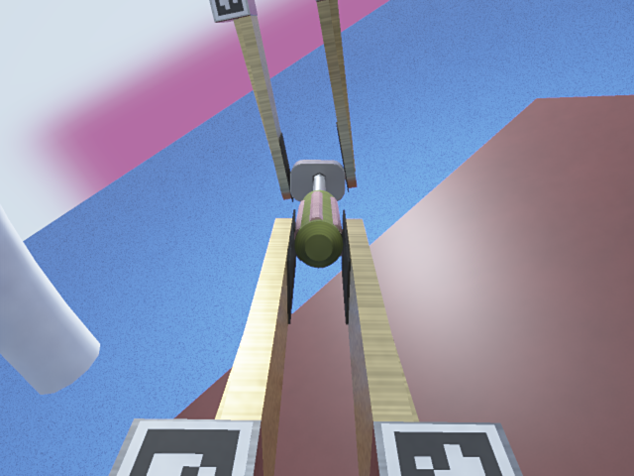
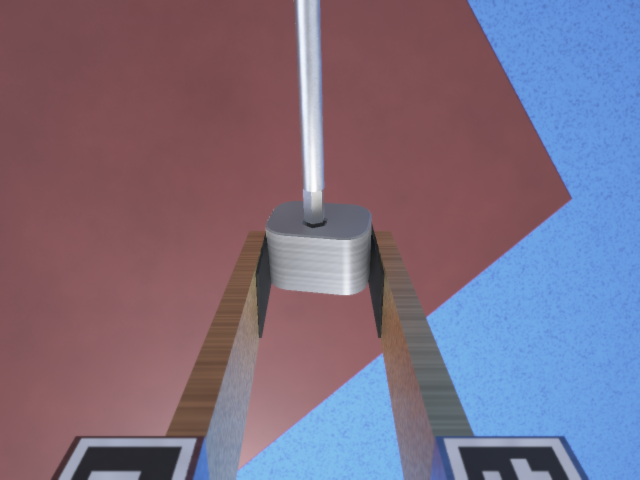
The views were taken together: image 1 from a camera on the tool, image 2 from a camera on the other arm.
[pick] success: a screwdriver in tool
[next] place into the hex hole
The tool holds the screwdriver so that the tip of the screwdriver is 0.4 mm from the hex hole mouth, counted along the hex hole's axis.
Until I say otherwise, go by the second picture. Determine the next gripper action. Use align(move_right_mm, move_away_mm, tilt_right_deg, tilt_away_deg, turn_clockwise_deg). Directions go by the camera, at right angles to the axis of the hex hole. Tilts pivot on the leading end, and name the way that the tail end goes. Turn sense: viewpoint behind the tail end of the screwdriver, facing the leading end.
align(0.2, 0.0, 0, 0, 0)
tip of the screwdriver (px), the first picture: (319, 179)
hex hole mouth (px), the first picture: (319, 179)
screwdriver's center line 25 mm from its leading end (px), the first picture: (319, 187)
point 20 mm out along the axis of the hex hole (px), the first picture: (319, 185)
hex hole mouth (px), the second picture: (315, 221)
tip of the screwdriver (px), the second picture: (314, 220)
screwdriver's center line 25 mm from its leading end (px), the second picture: (311, 132)
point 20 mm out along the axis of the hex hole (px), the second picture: (312, 152)
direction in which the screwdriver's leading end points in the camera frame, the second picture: [0.03, 0.86, 0.51]
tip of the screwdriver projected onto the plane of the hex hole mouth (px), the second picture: (314, 221)
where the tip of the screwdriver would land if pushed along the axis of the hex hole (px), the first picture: (319, 179)
